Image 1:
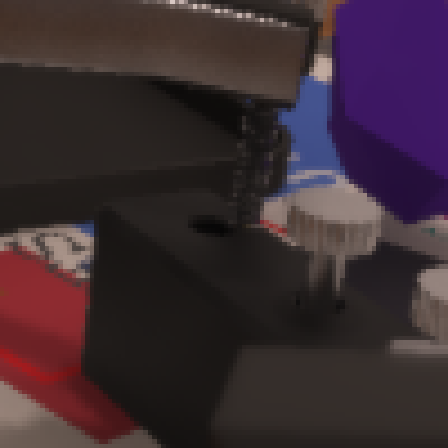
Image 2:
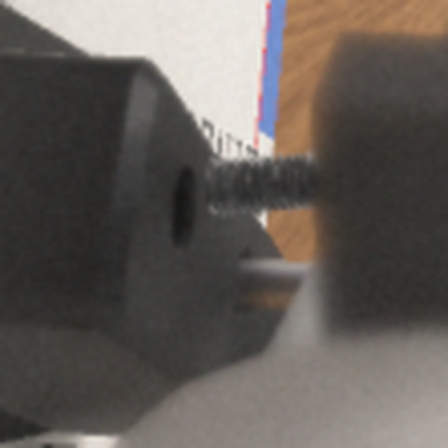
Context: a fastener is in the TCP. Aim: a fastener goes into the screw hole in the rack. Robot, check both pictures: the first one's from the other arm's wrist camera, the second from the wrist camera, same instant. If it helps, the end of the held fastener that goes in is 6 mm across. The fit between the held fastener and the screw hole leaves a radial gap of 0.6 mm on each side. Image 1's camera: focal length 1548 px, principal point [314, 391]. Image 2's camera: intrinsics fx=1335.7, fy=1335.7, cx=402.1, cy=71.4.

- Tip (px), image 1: [243, 224]
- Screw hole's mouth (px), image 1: [212, 225]
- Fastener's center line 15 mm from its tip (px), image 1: [259, 138]
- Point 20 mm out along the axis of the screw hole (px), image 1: [228, 114]
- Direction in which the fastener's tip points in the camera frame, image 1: [-0.18, 0.92, 0.35]
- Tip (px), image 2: [213, 187]
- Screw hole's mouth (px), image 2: [184, 208]
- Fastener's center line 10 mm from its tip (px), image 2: [307, 181]
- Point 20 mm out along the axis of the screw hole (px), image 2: [384, 221]
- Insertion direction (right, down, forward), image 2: [-0.99, -0.05, 0.12]
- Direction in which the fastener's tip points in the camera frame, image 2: [-0.98, 0.07, 0.16]
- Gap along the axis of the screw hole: 1 mm
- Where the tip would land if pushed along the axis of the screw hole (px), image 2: [199, 186]
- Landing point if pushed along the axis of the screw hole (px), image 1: [242, 232]
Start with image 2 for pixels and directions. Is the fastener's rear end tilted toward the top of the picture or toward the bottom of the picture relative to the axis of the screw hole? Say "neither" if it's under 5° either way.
Up
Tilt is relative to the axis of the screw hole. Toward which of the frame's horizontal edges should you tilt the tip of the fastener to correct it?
Toward the top edge
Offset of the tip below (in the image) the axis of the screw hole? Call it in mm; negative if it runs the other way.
-2
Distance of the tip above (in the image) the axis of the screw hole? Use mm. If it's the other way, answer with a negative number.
2
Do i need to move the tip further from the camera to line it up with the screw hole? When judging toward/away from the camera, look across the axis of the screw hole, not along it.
No
